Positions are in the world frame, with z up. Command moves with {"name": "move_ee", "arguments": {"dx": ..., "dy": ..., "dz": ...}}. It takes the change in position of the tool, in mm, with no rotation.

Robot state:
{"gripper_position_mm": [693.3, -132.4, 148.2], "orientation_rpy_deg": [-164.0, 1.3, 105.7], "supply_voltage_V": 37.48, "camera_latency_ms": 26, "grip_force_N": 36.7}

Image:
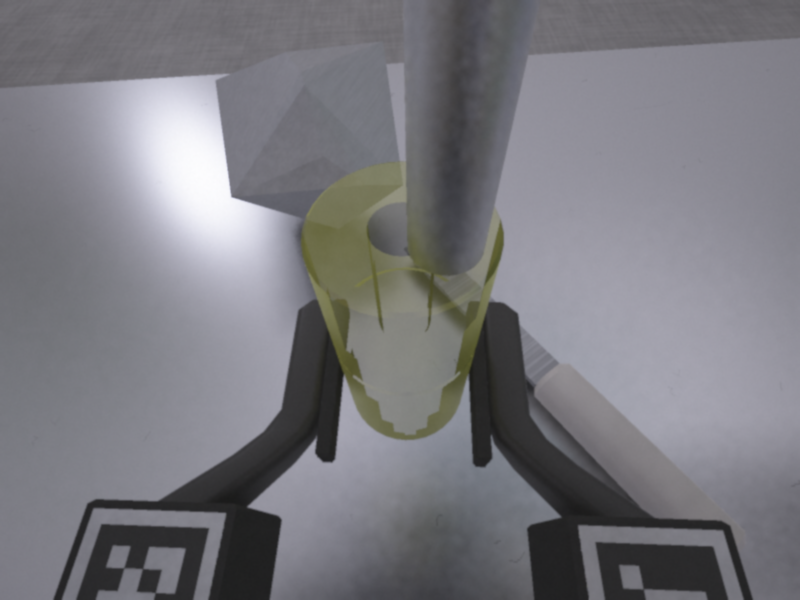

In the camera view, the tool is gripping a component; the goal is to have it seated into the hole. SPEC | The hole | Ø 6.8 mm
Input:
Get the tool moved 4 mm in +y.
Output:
{"name": "move_ee", "arguments": {"dx": 0.0, "dy": 4.0, "dz": 0.0}}
